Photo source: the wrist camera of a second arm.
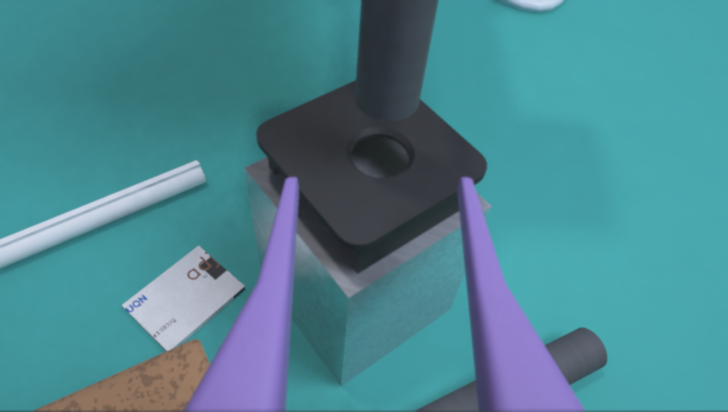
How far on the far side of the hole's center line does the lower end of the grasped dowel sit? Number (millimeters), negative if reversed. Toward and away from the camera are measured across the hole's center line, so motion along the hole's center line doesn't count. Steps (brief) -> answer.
Leading end at (386, 100), hole at (380, 151)
Gap along the axis ≈ 18.1 mm
Pushed straight in, it lands at (379, 158)
Its miss has a component of 6.3 px towards the camera
Scale that way ≈ 3.1 px/mm
Offset = 6.3 / 3.1 = 2.0 mm
=> -2.0
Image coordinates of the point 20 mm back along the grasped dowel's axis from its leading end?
(397, 19)
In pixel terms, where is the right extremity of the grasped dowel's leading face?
(415, 104)
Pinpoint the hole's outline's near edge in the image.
(377, 174)
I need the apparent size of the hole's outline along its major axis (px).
59 px
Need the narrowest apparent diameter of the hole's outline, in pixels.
43 px
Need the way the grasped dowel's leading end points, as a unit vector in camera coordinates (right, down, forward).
[-0.06, 0.60, 0.80]
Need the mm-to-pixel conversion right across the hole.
4.2
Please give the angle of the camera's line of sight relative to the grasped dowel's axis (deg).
48°
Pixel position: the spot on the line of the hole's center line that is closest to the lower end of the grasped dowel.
(387, 94)
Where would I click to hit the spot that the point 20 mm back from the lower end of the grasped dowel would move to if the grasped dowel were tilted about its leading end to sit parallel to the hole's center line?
(397, 19)
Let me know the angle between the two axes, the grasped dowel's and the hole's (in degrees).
0°
